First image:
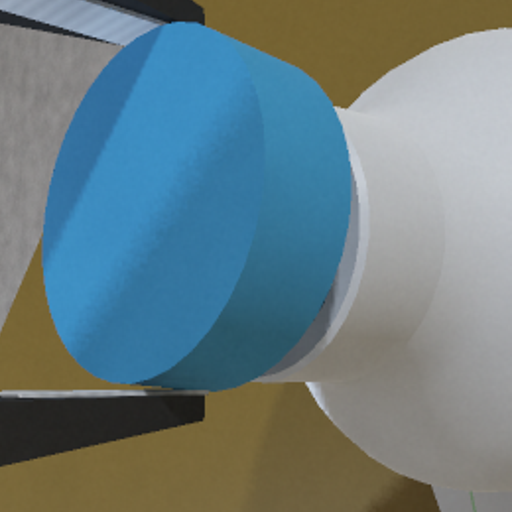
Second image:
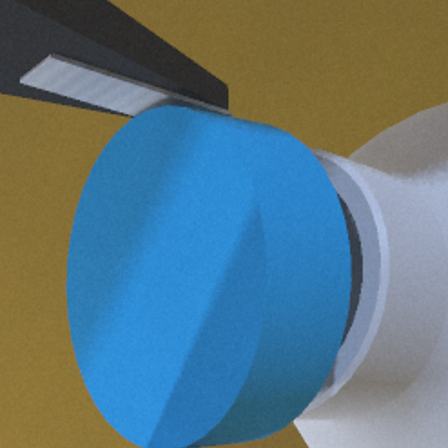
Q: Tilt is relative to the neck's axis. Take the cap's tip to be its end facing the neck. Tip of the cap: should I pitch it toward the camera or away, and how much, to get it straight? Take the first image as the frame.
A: Toward, 2°
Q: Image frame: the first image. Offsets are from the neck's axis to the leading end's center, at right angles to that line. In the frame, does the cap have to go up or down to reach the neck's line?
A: It has to go down in the frame.
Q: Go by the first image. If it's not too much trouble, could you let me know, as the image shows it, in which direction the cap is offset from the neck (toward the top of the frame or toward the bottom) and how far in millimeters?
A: Toward the top of the frame, 1.5 mm
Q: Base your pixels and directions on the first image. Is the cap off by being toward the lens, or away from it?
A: Toward the lens, 0.9 mm.
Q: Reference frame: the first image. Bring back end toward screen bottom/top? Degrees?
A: Toward screen bottom, 5°
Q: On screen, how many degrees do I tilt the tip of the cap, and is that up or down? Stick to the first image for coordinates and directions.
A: 5°, up
